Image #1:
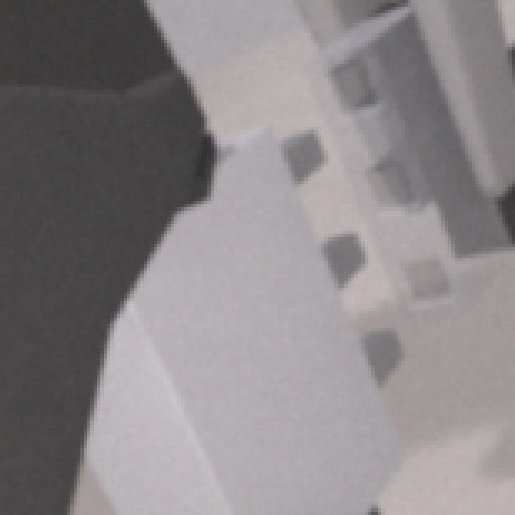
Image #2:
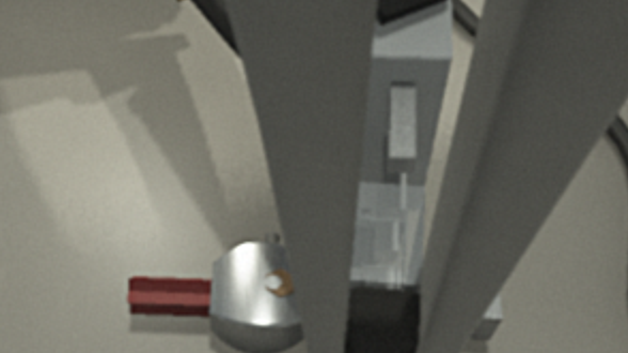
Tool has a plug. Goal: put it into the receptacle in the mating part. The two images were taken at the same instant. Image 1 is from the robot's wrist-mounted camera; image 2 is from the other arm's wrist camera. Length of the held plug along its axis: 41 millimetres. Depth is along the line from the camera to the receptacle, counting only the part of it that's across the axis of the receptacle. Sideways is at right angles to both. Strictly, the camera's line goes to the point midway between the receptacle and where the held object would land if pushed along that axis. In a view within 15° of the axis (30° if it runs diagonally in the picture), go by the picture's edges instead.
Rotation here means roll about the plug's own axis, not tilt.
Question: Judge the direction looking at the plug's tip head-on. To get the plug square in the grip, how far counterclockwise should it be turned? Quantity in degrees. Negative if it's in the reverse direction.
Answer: 0
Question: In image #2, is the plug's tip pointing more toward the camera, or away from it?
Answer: Toward
